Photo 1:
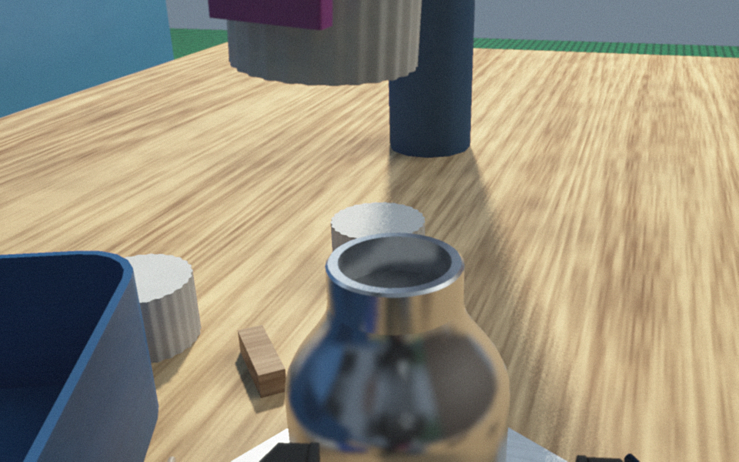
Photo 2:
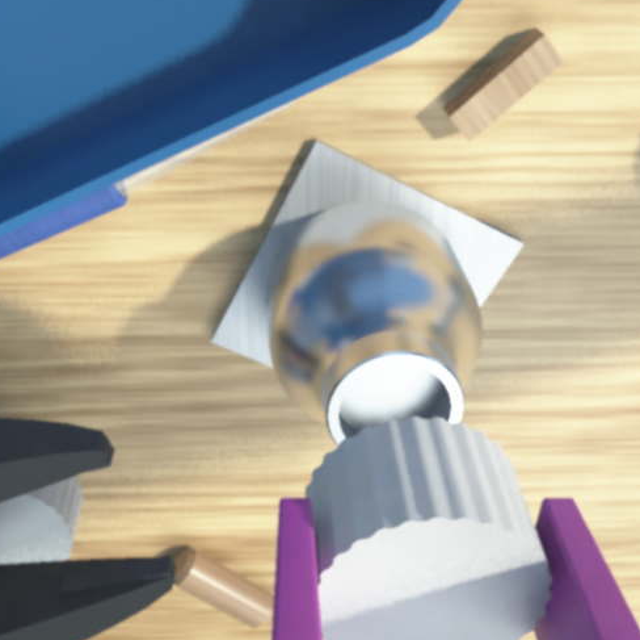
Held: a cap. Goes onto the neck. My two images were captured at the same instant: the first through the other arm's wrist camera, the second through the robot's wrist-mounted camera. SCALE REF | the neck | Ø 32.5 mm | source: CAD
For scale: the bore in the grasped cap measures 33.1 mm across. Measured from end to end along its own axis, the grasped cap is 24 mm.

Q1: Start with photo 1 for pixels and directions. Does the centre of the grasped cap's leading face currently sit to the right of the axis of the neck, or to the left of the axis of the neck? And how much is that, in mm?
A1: 14 mm left
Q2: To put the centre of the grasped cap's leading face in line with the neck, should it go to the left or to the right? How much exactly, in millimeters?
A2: 14 mm right
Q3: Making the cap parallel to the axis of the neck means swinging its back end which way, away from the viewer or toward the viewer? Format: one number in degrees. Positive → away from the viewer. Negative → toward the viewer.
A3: 2
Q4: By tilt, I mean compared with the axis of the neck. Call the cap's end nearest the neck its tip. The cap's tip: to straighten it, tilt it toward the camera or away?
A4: Toward, by 2°.
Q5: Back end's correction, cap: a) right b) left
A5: b
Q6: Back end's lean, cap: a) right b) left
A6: a
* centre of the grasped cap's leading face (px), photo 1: (324, 61)
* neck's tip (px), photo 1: (394, 260)
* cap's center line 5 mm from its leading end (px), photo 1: (324, 36)
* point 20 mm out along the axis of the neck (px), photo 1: (392, 179)
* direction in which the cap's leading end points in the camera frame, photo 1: [-0.03, 0.89, 0.45]
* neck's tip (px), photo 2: (395, 412)
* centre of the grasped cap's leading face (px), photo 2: (409, 499)
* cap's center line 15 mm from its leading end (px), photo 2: (422, 561)
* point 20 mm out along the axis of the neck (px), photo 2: (409, 465)
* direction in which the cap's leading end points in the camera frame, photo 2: [-0.01, -0.62, 0.79]
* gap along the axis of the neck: 47 mm
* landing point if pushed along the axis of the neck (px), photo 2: (374, 367)
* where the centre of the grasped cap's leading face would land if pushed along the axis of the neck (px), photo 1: (335, 263)
